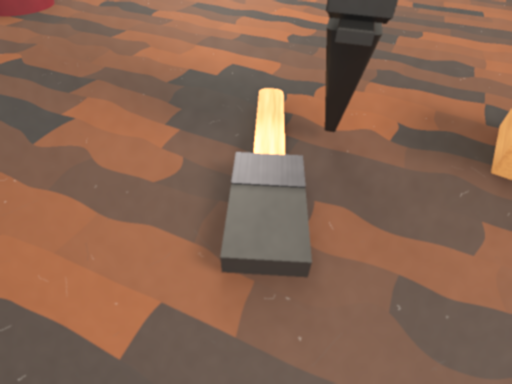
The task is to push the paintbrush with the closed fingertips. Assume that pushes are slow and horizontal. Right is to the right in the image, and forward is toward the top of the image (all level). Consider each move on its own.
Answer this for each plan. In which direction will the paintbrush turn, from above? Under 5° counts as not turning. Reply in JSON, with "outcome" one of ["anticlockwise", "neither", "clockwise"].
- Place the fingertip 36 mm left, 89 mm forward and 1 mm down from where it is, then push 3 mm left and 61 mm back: {"outcome": "neither"}
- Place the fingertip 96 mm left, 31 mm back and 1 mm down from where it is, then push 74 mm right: {"outcome": "clockwise"}
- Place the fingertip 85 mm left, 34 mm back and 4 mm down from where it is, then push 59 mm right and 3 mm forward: {"outcome": "clockwise"}
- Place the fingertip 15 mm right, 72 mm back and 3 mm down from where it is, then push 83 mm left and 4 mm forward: {"outcome": "clockwise"}
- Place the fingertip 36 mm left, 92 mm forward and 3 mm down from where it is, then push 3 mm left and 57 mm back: {"outcome": "neither"}
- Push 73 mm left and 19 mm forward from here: {"outcome": "anticlockwise"}
